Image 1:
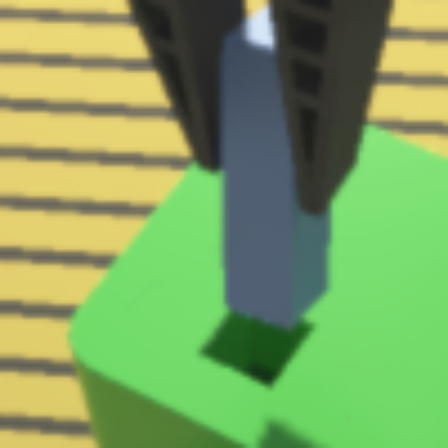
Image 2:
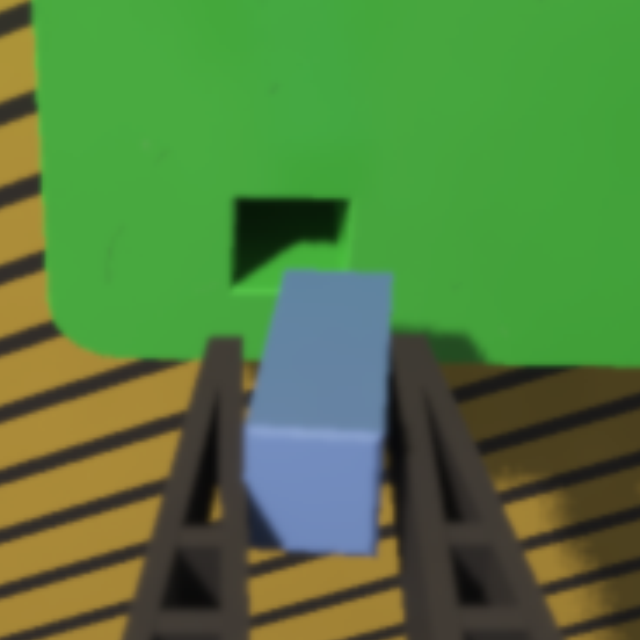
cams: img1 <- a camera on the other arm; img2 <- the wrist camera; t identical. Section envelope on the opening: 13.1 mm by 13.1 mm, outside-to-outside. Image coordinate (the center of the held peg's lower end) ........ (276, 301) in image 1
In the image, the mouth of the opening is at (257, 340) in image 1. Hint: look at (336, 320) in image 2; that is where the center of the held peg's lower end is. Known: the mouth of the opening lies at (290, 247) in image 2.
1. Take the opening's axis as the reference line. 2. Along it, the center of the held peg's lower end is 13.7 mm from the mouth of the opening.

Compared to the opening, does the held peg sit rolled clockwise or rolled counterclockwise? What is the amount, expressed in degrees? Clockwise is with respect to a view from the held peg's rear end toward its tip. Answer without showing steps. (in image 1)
Counterclockwise, 1.8°
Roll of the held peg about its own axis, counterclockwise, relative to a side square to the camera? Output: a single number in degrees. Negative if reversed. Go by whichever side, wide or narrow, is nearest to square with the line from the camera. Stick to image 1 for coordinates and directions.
-29.8
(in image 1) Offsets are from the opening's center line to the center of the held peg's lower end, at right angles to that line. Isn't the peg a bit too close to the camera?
Yes
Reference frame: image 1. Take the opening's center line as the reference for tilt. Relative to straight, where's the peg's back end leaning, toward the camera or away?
It's leaning away from the camera.
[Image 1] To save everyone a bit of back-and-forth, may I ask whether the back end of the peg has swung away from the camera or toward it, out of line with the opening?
Away
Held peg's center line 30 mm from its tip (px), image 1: (278, 129)
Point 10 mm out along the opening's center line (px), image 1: (252, 303)
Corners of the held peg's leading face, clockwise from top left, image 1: (228, 308), (264, 275), (323, 294), (289, 329)
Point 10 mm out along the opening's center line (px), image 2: (294, 299)
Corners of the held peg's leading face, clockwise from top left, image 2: (290, 272), (386, 277), (382, 367), (288, 362)
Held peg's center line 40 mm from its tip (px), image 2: (315, 465)
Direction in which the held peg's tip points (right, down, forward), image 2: [0.10, -0.36, 0.93]
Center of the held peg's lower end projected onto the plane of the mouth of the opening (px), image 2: (330, 247)
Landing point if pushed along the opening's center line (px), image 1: (282, 351)
